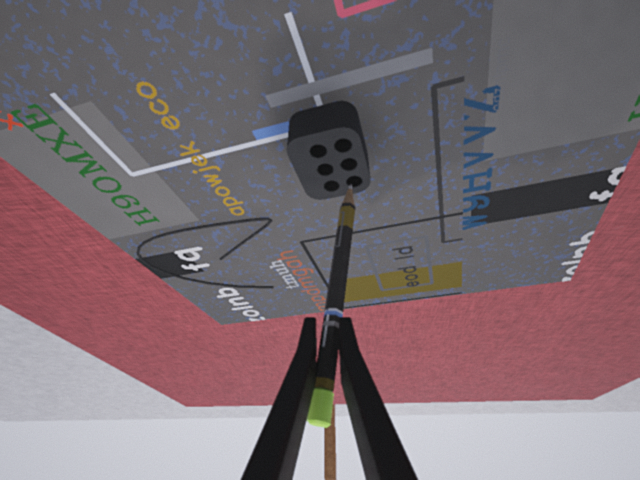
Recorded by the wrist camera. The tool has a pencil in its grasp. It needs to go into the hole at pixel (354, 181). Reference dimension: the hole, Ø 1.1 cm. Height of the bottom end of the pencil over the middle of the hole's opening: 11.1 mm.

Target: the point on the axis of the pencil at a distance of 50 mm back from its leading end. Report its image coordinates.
(342, 246)

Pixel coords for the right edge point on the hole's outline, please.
(362, 181)

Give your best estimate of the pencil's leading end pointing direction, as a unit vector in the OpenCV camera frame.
[0.15, -0.80, 0.58]

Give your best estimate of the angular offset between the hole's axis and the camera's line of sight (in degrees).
45°

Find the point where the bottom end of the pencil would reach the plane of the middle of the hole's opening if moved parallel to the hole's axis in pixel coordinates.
(350, 173)

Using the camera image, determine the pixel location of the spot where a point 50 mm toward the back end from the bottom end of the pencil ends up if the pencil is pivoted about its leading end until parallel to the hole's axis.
(354, 246)

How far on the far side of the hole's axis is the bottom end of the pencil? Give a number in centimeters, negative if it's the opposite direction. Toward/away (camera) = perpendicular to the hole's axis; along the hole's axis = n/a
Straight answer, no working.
-0.86

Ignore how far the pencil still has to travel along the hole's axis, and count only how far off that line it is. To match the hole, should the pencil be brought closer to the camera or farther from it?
Farther

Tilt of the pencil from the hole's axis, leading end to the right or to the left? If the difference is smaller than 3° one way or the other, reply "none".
right

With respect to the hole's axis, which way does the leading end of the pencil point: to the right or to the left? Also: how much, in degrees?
right, 8°

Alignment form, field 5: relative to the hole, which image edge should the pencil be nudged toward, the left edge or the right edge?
Right edge
